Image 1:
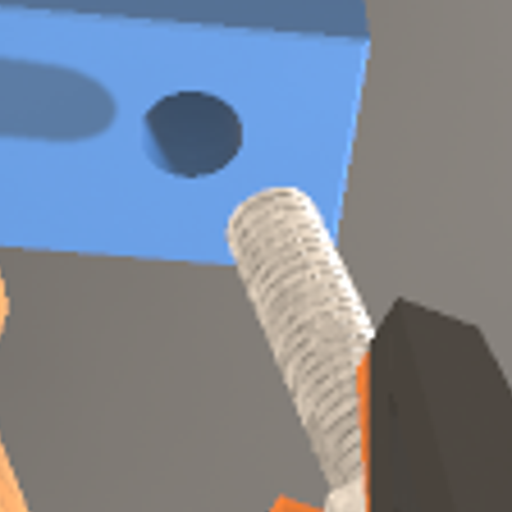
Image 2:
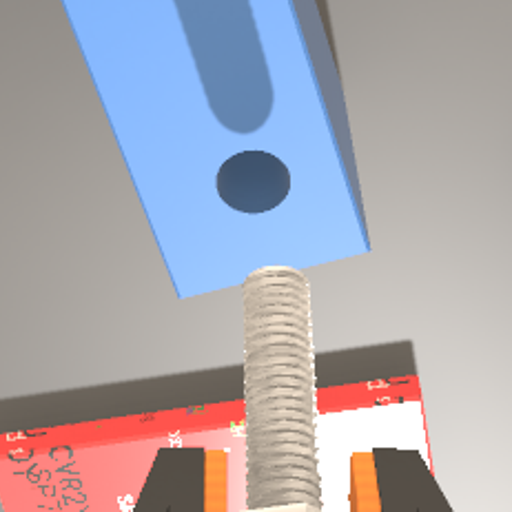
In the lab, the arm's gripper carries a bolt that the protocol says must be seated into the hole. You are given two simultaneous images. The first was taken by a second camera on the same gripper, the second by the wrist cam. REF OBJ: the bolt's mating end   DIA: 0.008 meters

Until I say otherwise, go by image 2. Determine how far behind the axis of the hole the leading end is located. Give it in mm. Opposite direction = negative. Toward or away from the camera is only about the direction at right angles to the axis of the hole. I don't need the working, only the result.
6.3
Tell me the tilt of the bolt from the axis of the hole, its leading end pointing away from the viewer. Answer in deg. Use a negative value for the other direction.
-18
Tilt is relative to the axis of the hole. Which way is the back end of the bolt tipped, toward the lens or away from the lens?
Away from the lens
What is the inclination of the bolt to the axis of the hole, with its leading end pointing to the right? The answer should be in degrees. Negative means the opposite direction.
1
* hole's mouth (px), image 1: x=191, y=134
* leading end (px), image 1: x=269, y=220
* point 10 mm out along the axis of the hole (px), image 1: x=190, y=204
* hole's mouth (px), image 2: x=253, y=182
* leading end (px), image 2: x=276, y=283
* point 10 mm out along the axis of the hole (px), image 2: x=255, y=229
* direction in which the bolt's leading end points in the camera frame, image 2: [0.00, -0.68, 0.74]
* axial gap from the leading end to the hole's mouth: 11.9 mm
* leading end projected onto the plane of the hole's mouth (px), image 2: x=272, y=224
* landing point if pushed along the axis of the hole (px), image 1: x=265, y=136
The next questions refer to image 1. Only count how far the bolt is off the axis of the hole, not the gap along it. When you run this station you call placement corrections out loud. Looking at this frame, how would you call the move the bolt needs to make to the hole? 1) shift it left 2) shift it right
1
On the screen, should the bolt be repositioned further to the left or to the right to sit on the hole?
It should be repositioned further to the left.
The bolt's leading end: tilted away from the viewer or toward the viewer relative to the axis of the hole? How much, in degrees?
toward, 8 degrees
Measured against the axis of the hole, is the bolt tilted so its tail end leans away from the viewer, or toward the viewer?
away
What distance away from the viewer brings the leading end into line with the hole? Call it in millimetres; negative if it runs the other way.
-0.4
